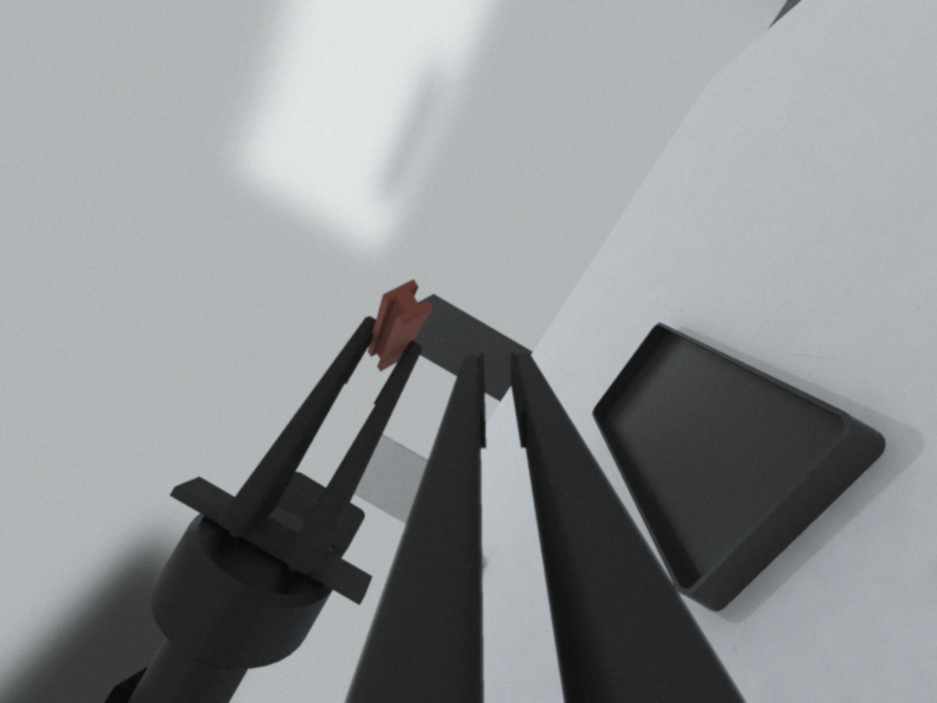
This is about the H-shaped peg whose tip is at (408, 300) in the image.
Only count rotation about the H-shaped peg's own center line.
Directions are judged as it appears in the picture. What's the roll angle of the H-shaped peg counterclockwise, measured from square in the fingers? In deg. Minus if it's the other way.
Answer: -26
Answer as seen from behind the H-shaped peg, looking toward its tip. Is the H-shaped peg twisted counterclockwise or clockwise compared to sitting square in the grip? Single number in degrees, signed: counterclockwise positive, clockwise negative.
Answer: 26
